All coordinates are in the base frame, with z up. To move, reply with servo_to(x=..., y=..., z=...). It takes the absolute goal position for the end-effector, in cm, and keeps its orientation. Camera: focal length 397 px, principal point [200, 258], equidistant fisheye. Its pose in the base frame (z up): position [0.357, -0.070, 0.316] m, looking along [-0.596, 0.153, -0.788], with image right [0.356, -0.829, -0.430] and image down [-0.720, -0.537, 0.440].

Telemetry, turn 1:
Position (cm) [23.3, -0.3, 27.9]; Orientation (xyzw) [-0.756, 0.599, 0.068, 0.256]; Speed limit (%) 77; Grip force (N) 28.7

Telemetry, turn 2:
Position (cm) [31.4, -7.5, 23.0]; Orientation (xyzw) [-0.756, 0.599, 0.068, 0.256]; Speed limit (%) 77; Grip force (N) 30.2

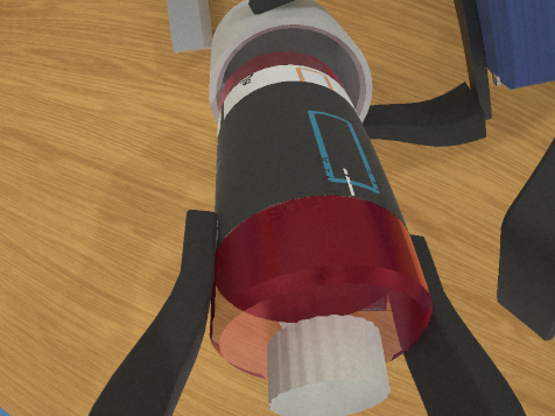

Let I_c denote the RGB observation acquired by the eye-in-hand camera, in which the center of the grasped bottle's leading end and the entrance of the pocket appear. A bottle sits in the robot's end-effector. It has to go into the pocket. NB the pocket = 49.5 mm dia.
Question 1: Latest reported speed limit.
77%

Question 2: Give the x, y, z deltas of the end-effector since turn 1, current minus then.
[8.1, -7.2, -4.9]

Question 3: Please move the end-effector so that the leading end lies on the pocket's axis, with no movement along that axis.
servo_to(x=31.9, y=-7.6, z=23.0)
